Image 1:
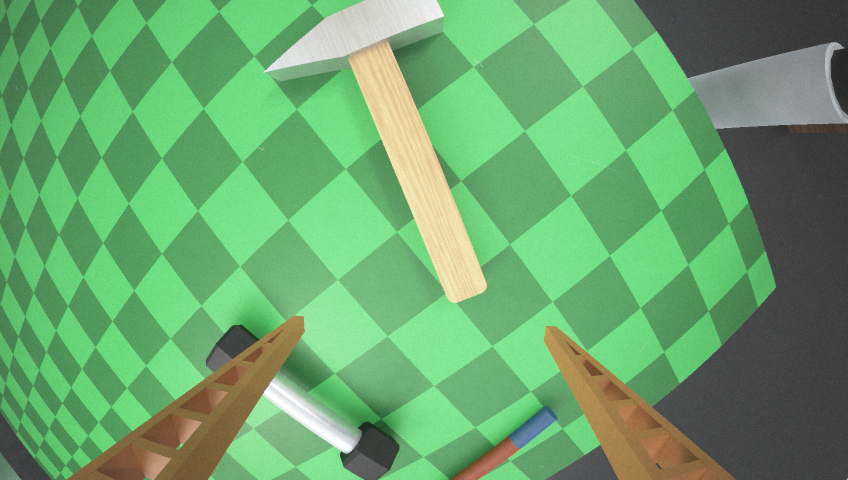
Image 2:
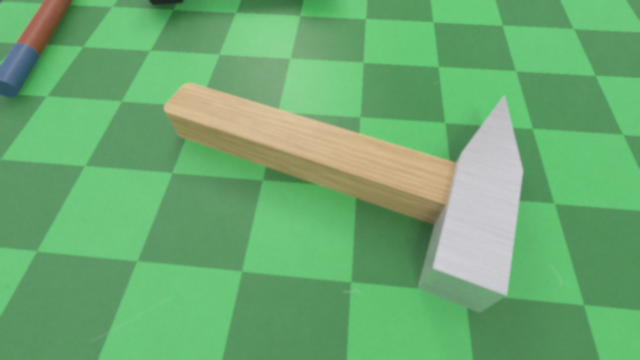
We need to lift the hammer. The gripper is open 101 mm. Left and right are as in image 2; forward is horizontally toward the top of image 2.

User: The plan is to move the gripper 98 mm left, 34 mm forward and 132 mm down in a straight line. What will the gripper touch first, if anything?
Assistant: The table
